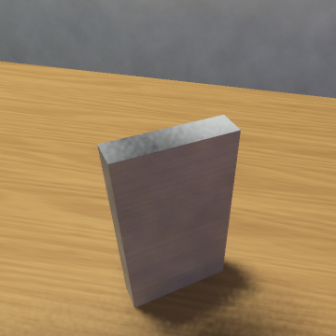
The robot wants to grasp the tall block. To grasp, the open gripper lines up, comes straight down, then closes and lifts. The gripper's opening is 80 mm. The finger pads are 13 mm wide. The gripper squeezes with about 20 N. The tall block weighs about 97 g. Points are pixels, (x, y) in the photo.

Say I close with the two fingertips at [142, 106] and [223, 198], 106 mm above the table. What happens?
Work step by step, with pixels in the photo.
Way in: clear.
The fingers overlap it by 4 mm from their tips.
Width at the pads: 15 mm
Once gripped, the pads press on it head-on.
Weight: about 97 g
Center of mass: [174, 222], 1 mm horizontally from the middle of where it's gripped
The pads can hold that.
Answer: It's held firmly, and lifts cleanly.
